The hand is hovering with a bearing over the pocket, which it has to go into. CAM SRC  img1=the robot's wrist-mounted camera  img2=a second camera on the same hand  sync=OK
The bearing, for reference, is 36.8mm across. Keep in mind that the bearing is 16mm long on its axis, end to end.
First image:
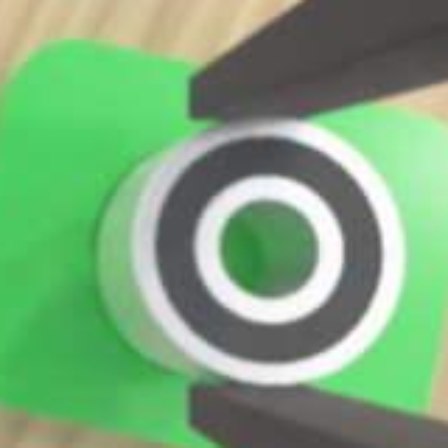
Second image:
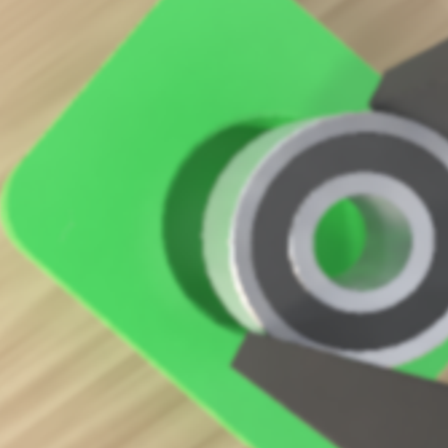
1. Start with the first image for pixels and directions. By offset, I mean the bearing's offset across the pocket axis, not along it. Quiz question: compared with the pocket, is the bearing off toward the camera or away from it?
Toward it
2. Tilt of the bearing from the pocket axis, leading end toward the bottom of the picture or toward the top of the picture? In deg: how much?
Down, 4°
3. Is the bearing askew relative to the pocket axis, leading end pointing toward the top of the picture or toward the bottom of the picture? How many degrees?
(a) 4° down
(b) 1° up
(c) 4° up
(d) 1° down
a
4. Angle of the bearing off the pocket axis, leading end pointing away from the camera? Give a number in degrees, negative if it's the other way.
0
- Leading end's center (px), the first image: [218, 258]
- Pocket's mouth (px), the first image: [208, 259]
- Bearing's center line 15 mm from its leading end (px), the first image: [265, 249]
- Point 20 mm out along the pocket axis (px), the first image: [265, 258]
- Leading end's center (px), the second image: [320, 235]
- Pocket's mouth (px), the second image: [276, 225]
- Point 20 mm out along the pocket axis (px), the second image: [323, 224]
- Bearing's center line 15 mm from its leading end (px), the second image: [359, 242]
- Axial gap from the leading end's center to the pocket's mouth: 11.7 mm
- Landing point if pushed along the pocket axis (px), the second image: [292, 235]
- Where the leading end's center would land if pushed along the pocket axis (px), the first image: [188, 259]
